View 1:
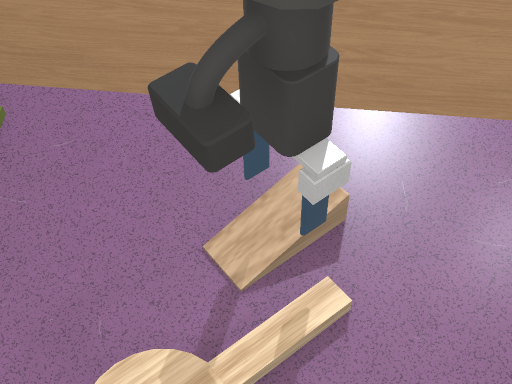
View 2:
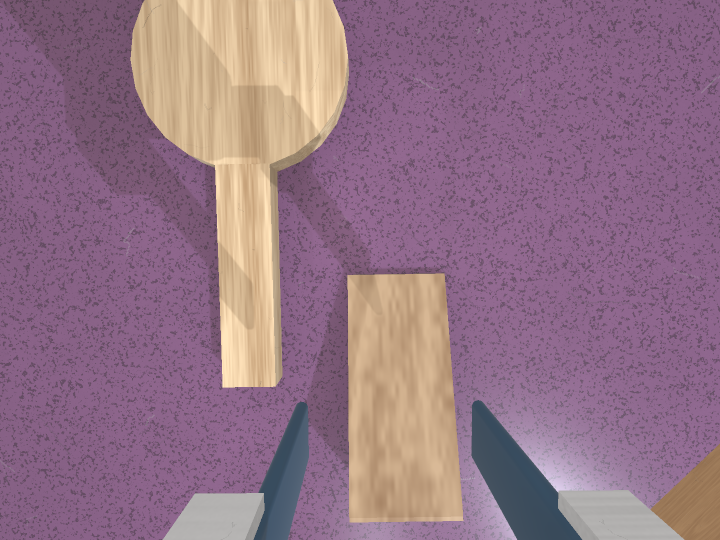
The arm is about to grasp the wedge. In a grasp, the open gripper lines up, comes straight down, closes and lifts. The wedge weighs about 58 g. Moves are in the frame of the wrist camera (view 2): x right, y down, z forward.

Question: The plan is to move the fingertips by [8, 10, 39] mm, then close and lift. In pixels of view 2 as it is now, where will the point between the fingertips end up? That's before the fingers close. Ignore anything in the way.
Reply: [398, 411]

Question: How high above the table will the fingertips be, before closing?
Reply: 15 mm

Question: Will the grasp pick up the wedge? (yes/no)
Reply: yes
